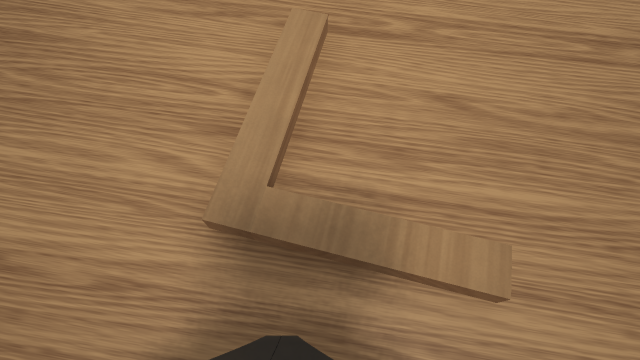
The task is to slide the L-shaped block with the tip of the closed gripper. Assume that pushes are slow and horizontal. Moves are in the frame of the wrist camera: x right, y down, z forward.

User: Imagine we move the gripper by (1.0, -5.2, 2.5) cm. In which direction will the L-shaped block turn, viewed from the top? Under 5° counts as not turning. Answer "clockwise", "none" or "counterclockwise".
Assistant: none
